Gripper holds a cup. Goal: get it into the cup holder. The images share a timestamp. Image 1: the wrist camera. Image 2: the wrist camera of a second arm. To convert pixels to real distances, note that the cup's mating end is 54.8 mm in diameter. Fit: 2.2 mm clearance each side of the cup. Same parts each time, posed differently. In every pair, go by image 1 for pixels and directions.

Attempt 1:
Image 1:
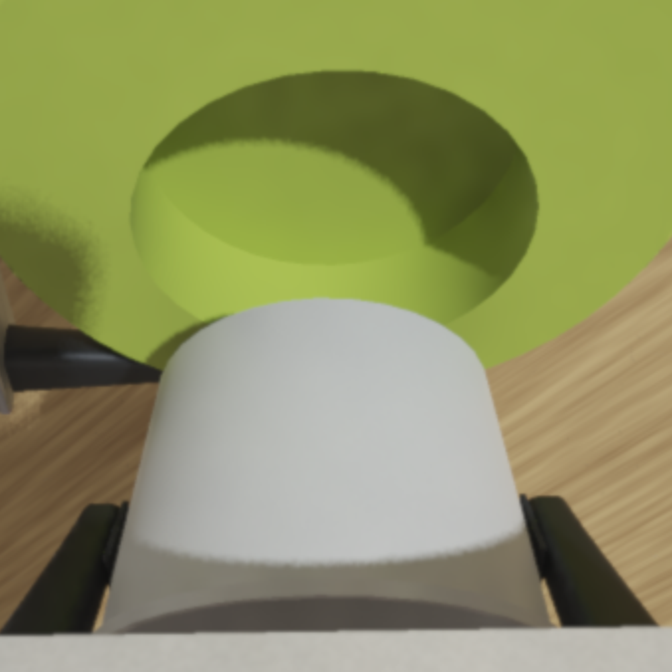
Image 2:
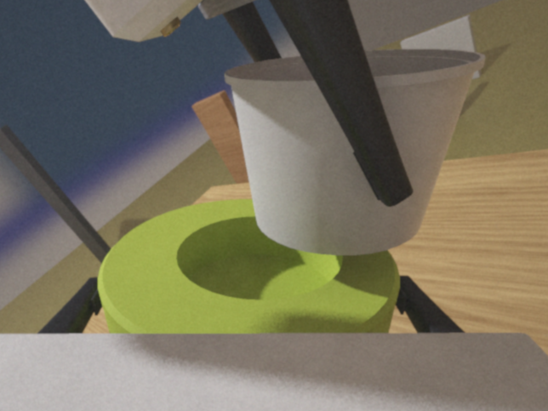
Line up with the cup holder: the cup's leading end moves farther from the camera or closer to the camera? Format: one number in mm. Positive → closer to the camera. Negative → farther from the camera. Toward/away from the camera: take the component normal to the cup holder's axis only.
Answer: 26.5
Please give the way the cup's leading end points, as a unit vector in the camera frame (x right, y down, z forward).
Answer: [0.00, -0.88, 0.48]

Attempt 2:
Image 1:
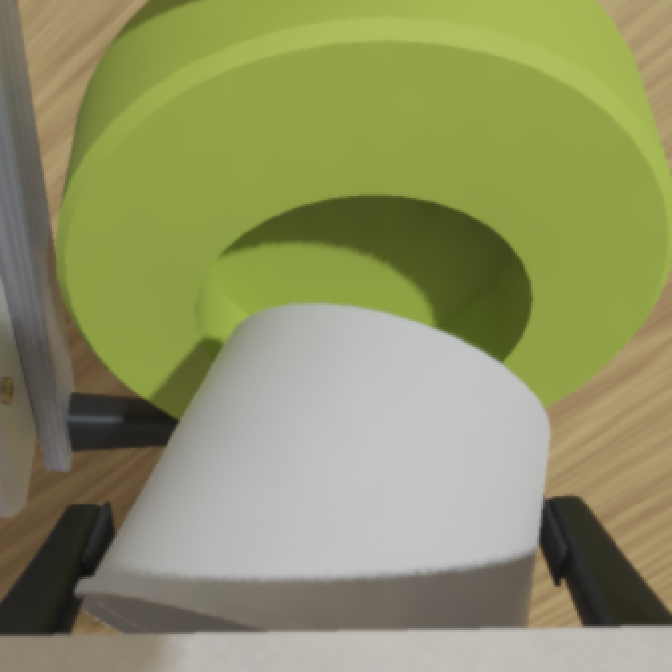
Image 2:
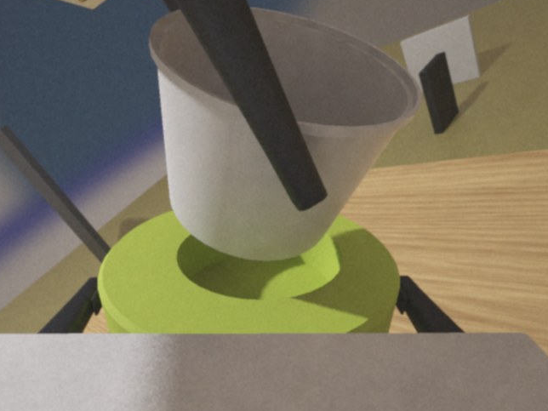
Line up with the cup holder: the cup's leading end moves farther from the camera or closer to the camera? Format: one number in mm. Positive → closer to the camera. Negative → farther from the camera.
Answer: -2.1
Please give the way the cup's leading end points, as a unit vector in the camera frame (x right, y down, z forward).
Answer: [0.31, -0.89, 0.33]

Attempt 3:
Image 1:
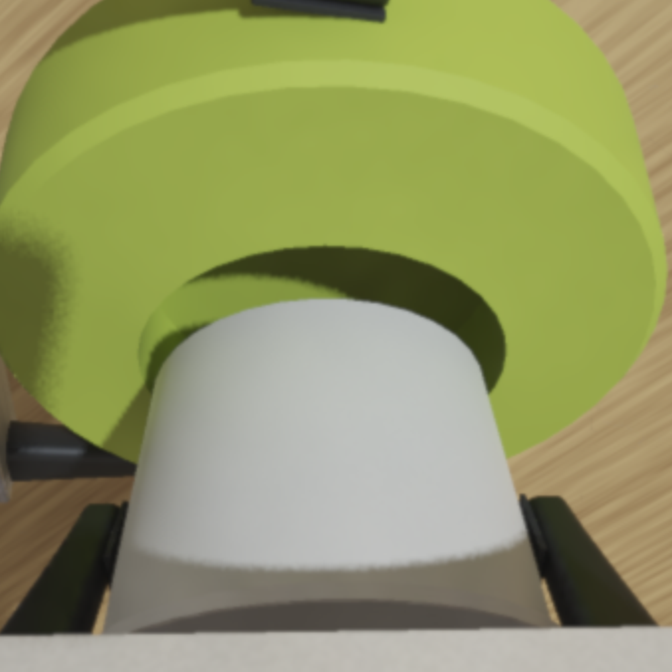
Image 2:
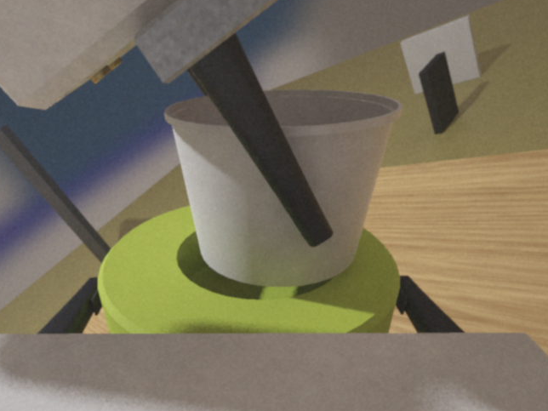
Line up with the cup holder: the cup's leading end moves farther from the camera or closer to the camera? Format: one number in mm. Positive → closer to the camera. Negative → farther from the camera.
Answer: 6.6
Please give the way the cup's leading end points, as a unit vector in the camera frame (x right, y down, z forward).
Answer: [-0.02, -0.88, 0.47]

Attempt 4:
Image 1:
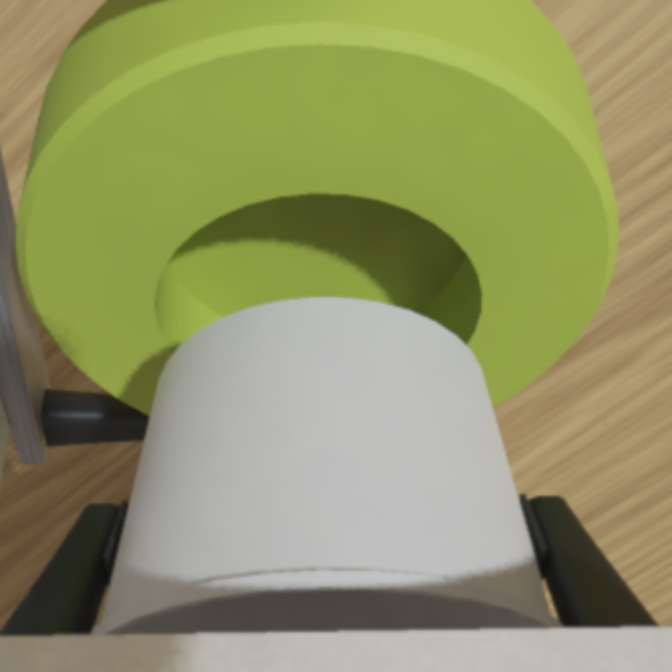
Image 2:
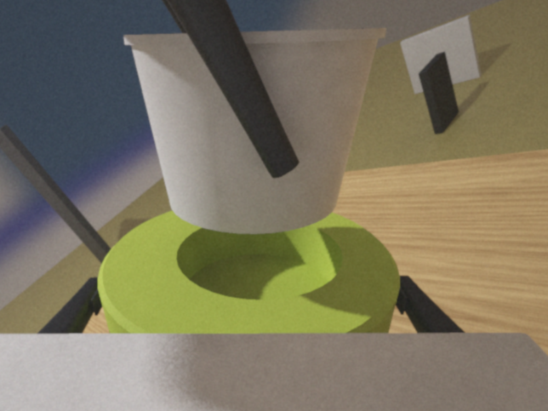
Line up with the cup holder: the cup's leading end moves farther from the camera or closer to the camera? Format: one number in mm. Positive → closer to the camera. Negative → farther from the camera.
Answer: -2.1
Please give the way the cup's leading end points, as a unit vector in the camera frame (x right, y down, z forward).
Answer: [-0.01, -0.87, 0.50]

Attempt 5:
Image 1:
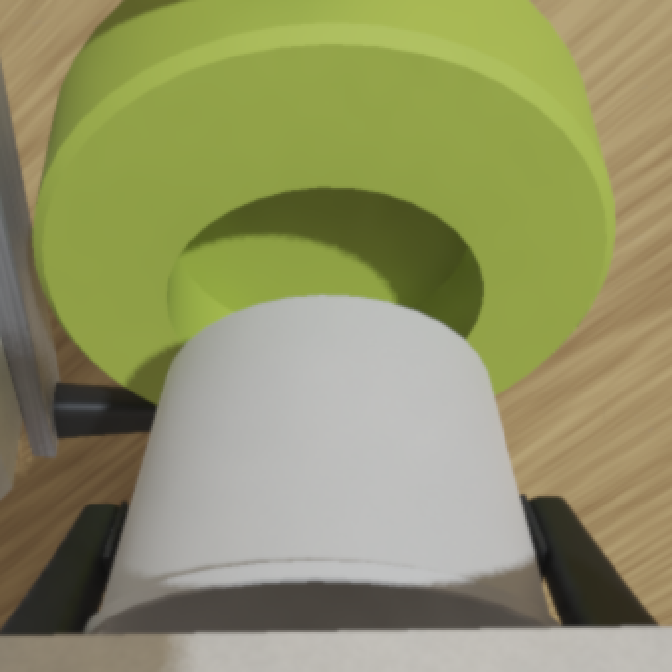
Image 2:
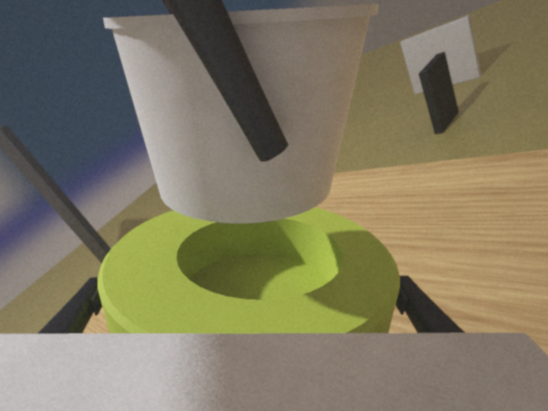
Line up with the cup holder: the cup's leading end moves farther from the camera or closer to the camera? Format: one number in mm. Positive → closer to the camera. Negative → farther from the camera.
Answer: -4.8
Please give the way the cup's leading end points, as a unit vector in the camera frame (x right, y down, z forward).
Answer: [0.02, -0.86, 0.52]

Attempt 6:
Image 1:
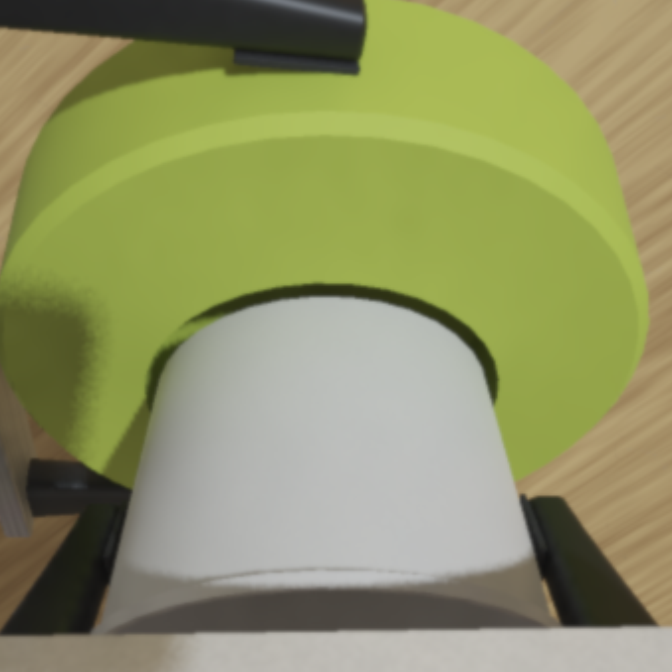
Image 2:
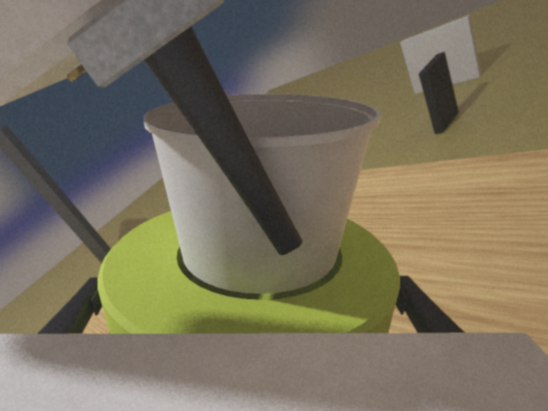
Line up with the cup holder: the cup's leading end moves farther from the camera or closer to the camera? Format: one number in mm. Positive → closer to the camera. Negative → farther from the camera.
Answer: 0.0
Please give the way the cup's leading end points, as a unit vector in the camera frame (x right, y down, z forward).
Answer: [0.00, -0.87, 0.50]
